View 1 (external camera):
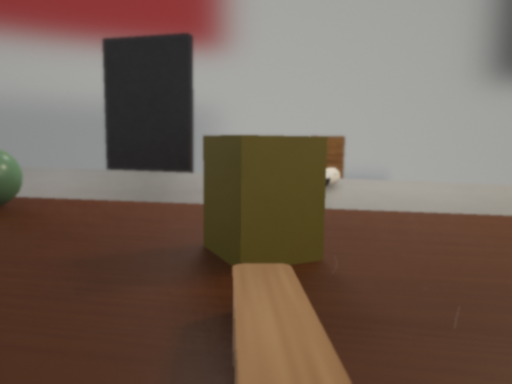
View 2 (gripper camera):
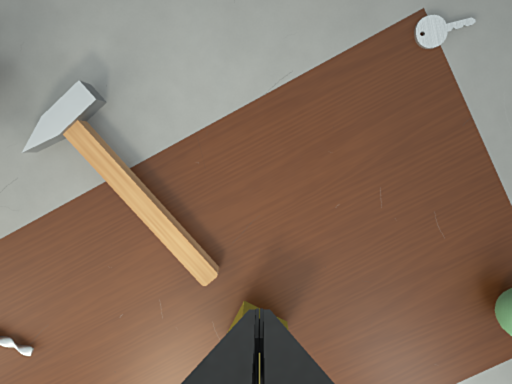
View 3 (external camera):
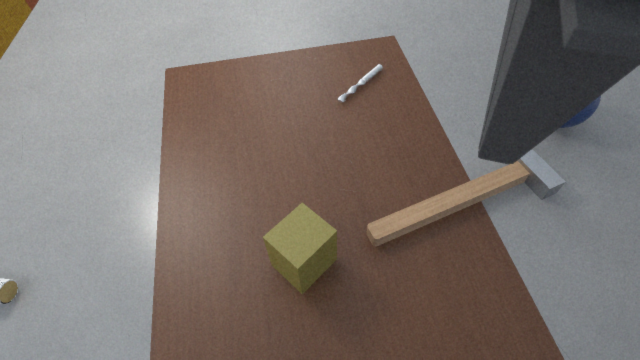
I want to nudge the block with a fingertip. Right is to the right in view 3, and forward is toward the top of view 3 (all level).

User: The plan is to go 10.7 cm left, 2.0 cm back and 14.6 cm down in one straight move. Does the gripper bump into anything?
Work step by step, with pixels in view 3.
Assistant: Path of the gripper's tip: (494, 156) to (295, 302)
Height above the table: 19.7 cm to 5.1 cm
Nothing is in the way.
Answer: No.
